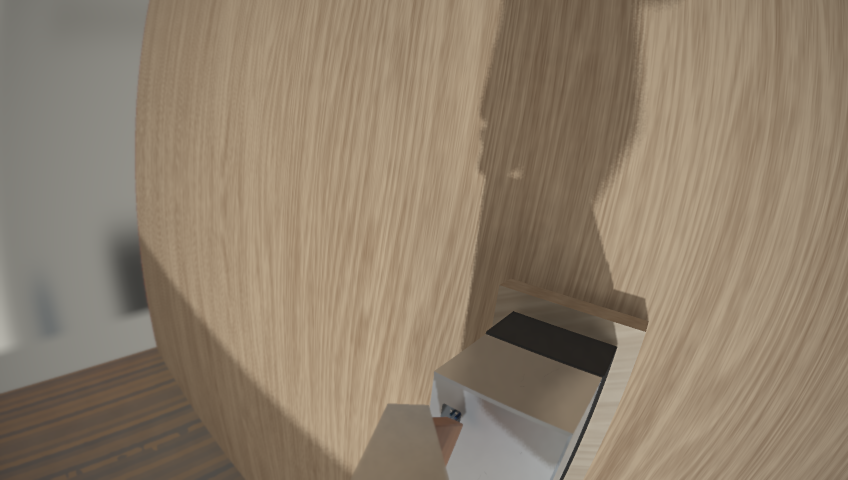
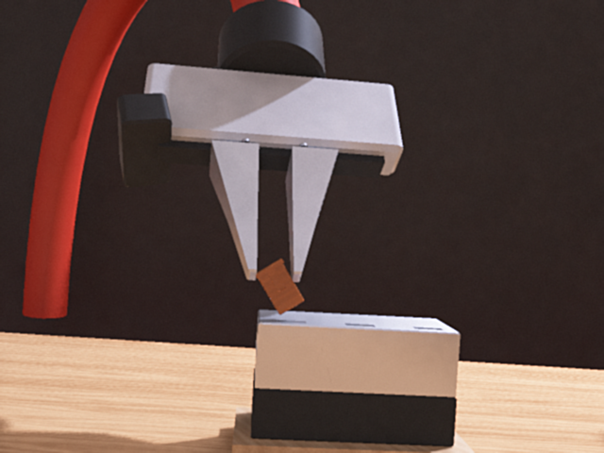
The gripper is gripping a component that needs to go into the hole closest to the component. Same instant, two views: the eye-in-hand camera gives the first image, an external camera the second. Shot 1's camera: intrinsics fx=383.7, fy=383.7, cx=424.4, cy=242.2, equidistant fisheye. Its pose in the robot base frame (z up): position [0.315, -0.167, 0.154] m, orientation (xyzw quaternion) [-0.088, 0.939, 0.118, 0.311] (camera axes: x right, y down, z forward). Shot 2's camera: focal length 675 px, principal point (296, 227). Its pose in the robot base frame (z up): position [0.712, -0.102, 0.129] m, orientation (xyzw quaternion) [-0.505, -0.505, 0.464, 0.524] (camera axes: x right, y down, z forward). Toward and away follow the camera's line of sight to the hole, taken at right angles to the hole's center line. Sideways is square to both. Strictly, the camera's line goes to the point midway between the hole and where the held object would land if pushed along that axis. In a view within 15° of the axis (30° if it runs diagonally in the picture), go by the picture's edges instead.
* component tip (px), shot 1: (445, 442)
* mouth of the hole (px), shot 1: (449, 425)
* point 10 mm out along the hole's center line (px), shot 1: (430, 441)
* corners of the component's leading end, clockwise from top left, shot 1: (445, 416), (464, 424), (446, 467), (428, 458)
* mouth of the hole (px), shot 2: (291, 321)
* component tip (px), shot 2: (291, 307)
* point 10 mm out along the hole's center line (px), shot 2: (292, 302)
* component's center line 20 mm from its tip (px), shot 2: (272, 274)
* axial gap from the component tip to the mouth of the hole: 6.9 mm
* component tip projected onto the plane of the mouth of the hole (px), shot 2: (290, 320)
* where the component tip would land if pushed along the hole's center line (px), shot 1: (458, 430)

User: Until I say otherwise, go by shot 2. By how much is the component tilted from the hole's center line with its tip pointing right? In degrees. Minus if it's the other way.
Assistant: 33

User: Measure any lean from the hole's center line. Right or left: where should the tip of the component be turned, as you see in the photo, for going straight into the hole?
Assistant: left

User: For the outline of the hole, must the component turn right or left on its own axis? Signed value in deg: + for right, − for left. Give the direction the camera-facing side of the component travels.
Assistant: -4

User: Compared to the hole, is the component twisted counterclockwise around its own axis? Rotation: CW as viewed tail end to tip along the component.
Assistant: yes

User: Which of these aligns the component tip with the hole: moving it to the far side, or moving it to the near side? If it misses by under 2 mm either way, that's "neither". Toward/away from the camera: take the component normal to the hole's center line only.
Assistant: near side

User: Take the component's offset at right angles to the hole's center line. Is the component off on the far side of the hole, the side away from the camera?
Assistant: Yes

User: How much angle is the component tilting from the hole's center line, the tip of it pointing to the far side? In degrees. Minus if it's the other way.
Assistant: 3

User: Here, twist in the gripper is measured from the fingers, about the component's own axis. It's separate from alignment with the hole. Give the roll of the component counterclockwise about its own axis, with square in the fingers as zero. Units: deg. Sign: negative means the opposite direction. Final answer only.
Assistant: -1

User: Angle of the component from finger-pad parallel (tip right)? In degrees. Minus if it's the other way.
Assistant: 33
